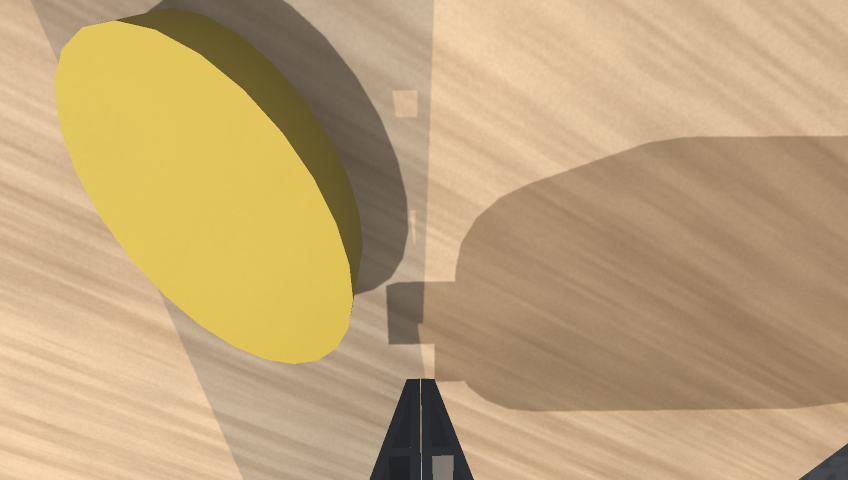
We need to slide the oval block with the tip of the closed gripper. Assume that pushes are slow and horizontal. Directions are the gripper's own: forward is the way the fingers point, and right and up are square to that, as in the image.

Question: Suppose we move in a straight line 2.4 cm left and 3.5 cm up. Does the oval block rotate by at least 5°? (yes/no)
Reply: no

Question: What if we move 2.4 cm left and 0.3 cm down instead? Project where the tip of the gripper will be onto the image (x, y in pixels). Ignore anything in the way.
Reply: (316, 415)

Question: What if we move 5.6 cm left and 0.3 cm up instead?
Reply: (164, 395)

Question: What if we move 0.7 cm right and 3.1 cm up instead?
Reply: (454, 286)
